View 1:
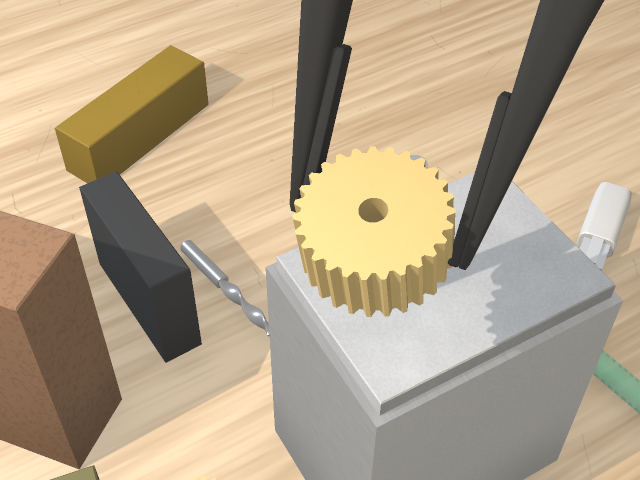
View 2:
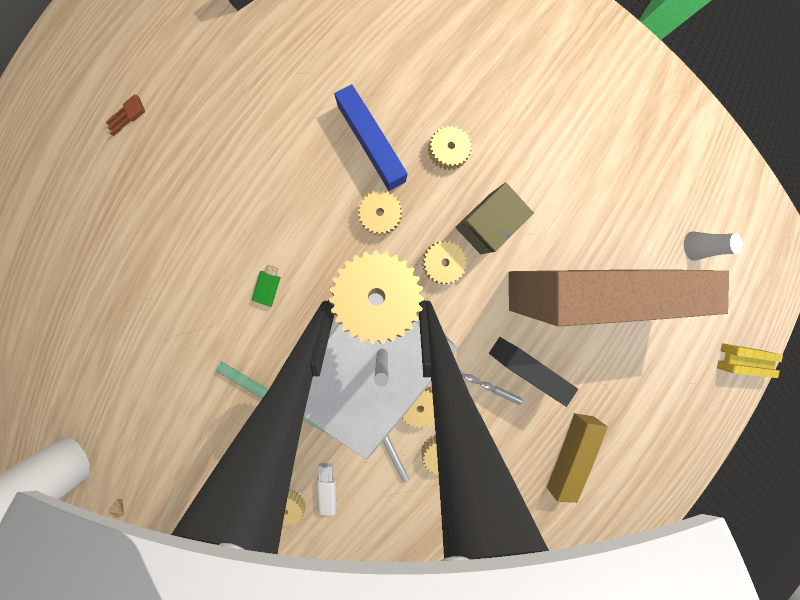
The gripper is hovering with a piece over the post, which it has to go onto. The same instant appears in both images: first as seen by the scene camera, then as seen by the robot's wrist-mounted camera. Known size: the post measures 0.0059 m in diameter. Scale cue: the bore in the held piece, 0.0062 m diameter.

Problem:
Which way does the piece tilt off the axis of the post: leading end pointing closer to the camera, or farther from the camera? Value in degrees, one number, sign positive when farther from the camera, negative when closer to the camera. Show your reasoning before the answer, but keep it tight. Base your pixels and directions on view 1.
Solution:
If it were straight, the piece would be seen about 41° from end-on
It's seen about 32° from end-on
Its rear end leans 41 - 32 = 9° closer to the camera, so its leading end points farther from the camera
Answer: 9
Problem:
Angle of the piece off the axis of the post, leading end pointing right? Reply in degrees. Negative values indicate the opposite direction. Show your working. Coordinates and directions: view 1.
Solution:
Leading end at (377, 249)
10 mm back along its center line: (374, 224)
If it were straight, that would be at (379, 219)
The difference has a component of 4.4 px left
At about 4.75 px/mm, that's 4.4 / 4.75 = 0.9 mm
Its rear end leans asin(0.9 / 10) = 5° that way, so its leading end points right
Answer: 5
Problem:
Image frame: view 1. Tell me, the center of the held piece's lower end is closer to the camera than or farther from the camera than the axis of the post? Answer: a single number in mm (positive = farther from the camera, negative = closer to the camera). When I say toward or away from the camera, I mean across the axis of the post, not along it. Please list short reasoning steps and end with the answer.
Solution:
View 1: leading end at (377, 249), post at (415, 163)
View 2: leading end at (375, 301), post at (381, 379)
Let g be the gap along the axis, d the offset away from view 1's camera, and s the offset to the right in view 1
s ≈ -6.8 mm
In view 1 it looks -19.7 mm out along the axis: 0.72 g + 0.69 d + 0.01 s = -19.7
In view 2 it looks -30.3 mm out along the axis: 0.27 g + 0.92 d + 0.3 s = -30.3
Solving: g = 3.0 mm, d = -31.6 mm
Answer: -31.6
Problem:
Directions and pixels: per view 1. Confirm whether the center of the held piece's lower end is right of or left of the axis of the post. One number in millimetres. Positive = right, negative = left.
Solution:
-6.8
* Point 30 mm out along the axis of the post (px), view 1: (427, 64)
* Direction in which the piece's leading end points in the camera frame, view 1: [0.11, 0.54, 0.83]
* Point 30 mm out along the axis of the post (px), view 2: (380, 403)
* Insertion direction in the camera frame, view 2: [-0.04, -0.07, 1.00]
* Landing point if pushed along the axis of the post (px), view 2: (375, 300)
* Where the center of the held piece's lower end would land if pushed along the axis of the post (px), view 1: (376, 259)
